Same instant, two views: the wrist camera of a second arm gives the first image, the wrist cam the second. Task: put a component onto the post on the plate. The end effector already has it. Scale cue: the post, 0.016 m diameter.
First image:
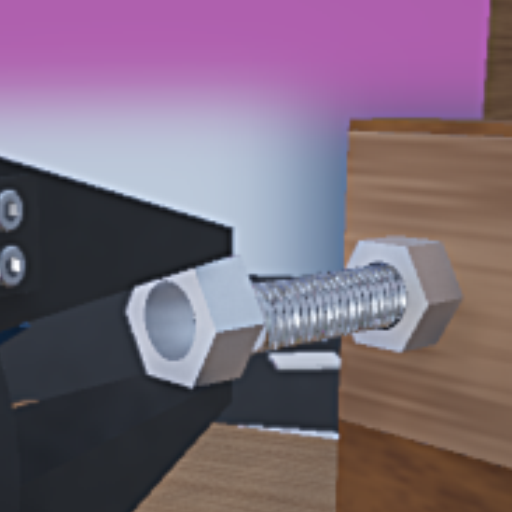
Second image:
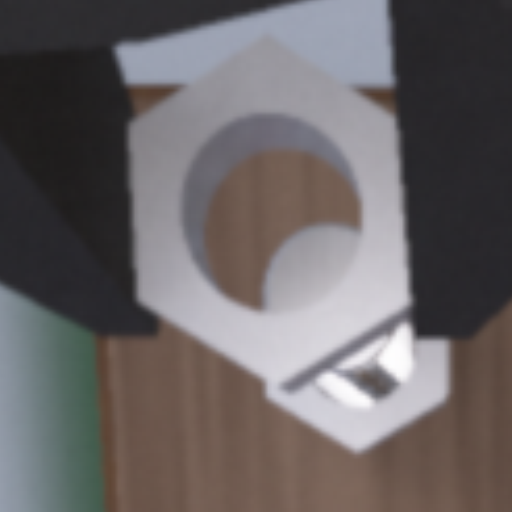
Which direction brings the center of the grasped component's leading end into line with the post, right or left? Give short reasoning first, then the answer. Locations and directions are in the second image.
Leading end at x=287, y=240, post at x=333, y=299
Gap along the axis ≈ 11.3 mm
Pushed straight on, it lands at x=297, y=258
Its miss has a component of 34.1 px left
Scale that way ≈ 9.07 px/mm
Offset = 34.1 / 9.07 = 3.8 mm
Final answer: Right
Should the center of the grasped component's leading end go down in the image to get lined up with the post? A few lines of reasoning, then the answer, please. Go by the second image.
Leading end at x=287, y=240, post at x=333, y=299
Gap along the axis ≈ 11.3 mm
Pushed straight on, it lands at x=297, y=258
Its miss has a component of 40.3 px up in the image
Scale that way ≈ 9.9 px/mm
Offset = 40.3 / 9.9 = 4.1 mm
Final answer: Yes
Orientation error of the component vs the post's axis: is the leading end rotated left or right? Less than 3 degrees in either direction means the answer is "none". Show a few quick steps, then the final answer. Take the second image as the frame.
Leading end at x=287, y=240
10 mm back along its center line: x=276, y=222
If it were straight, that would be at x=276, y=222
The difference has a component of 0.0 px right
At about 10.51 px/mm, that's 0.0 / 10.51 = 0.0 mm
Its back end leans asin(0.0 / 10) = 0° that way
Final answer: none
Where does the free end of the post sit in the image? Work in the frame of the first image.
x=244, y=320
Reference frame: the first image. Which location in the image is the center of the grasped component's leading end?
x=218, y=312
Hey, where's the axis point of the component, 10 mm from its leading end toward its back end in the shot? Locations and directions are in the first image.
x=182, y=318
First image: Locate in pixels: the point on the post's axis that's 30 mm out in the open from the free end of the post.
x=138, y=339
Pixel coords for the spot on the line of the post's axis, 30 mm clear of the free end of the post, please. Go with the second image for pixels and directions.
x=308, y=254
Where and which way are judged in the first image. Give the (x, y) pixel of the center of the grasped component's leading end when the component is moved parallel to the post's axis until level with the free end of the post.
x=257, y=306
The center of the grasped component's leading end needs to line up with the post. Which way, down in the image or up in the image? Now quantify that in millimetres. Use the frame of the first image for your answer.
Down, 2.6 mm
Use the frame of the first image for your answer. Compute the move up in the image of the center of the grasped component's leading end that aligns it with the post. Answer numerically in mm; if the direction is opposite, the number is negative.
-2.6
